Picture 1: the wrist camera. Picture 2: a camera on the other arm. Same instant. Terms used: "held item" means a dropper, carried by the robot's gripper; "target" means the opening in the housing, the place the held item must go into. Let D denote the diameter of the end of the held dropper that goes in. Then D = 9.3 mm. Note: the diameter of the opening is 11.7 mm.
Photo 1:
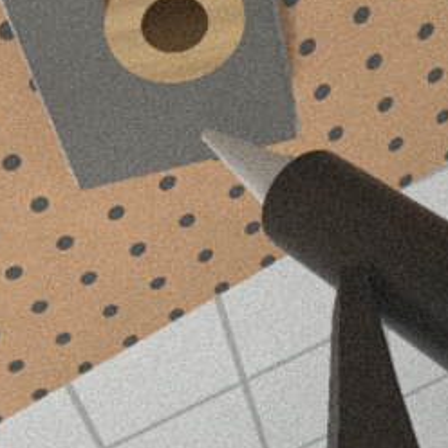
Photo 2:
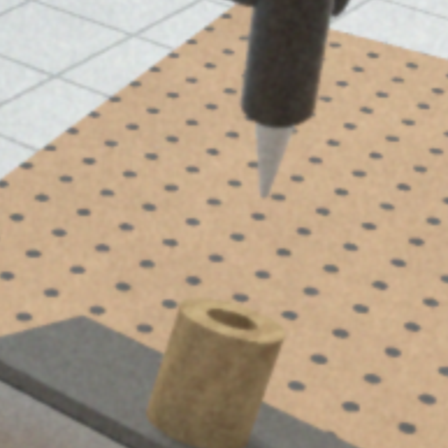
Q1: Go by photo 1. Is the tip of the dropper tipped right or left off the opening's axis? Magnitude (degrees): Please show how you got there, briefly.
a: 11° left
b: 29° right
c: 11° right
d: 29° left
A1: Tip at (205, 133)
50 mm back along its center line: (437, 287)
If it were straight, that would be at (249, 391)
The difference has a component of 202.6 px right
At about 8.35 px/mm, that's 202.6 / 8.35 = 24.3 mm
Its back end leans asin(24.3 / 50) = 29° that way, so its tip points left
Answer: d

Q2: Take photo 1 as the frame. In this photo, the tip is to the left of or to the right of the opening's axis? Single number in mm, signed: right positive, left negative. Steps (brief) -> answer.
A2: Tip at (205, 133), opening at (174, 24)
Gap along the axis ≈ 29.2 mm
Pushed straight in, it lands at (188, 27)
Its miss has a component of 12.7 px right
Scale that way ≈ 5.84 px/mm
Offset = 12.7 / 5.84 = 2.2 mm
Answer: +2.2

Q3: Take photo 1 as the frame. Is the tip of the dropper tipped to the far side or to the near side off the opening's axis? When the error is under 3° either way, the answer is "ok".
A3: far side
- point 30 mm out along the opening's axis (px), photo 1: (191, 134)
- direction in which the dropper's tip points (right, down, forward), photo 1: [-0.52, -0.49, 0.70]
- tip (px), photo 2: (264, 195)
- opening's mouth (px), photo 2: (232, 319)
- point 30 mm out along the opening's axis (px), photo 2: (274, 192)
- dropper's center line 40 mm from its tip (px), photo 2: (287, 41)
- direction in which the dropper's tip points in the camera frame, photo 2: [0.07, 0.66, 0.75]
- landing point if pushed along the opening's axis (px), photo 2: (223, 318)

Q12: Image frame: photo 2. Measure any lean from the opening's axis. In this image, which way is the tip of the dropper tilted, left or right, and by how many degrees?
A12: Right, 7 degrees

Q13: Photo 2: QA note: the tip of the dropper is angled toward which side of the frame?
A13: Right
